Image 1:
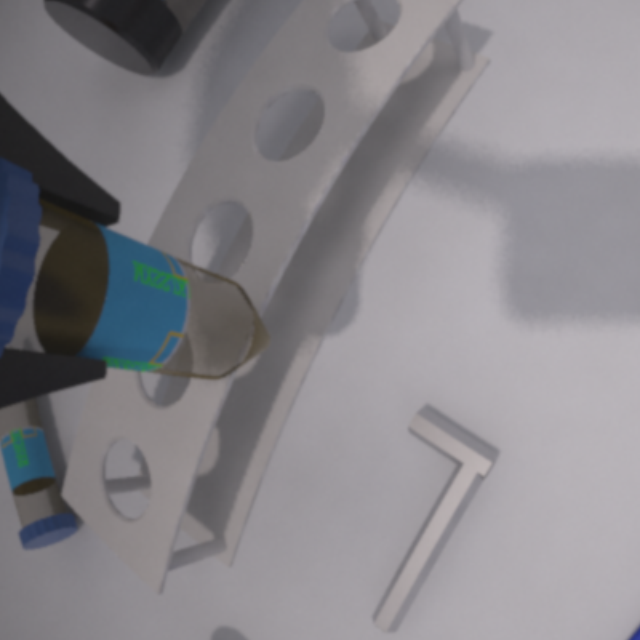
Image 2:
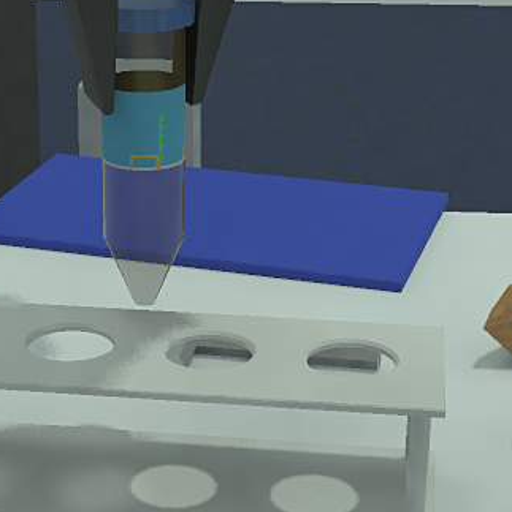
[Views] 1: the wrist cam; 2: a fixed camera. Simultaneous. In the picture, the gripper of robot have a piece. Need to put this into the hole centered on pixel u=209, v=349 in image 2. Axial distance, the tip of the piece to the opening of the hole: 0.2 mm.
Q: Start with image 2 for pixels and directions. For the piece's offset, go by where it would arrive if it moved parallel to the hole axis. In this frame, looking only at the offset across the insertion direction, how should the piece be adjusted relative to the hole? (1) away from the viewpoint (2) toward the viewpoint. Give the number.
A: 2
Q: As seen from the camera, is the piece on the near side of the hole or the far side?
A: far
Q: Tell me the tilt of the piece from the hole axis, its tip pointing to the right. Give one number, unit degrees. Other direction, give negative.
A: 0
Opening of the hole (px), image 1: (162, 363)
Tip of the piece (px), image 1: (261, 340)
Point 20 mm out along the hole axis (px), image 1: (111, 355)
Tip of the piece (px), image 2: (144, 302)
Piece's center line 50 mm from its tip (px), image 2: (143, 124)
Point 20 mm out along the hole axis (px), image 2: (209, 276)
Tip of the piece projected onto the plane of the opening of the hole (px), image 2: (144, 302)
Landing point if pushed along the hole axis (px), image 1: (262, 340)
